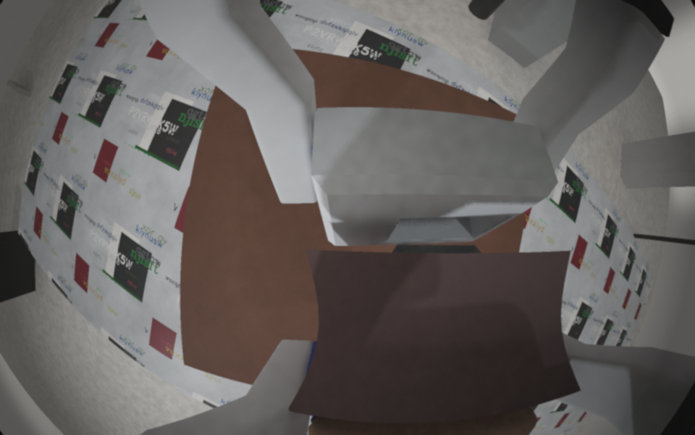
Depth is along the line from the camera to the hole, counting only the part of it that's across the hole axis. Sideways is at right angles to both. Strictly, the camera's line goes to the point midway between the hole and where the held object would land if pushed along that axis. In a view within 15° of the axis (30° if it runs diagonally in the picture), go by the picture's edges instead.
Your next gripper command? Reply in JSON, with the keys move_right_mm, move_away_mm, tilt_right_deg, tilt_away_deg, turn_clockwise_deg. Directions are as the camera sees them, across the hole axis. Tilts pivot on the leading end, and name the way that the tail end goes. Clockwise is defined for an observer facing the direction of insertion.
{"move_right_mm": 4.5, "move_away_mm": -10.1, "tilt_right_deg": 2, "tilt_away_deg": 10, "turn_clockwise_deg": 7}
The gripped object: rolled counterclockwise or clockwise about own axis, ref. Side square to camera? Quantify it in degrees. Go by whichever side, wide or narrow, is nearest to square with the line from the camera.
12 degrees clockwise
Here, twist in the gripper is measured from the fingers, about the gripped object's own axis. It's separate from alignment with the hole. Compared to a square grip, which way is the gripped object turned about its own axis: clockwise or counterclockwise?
Counterclockwise
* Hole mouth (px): [445, 230]
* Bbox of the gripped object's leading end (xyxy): [393, 244, 474, 262]
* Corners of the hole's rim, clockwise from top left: [402, 218], [509, 217], [472, 238], [387, 242]
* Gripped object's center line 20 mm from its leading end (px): [432, 325]
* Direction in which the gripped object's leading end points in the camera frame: [0.08, -0.89, 0.45]
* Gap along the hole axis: 3.9 mm
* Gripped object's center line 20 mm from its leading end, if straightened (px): [435, 324]
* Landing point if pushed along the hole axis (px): [430, 241]
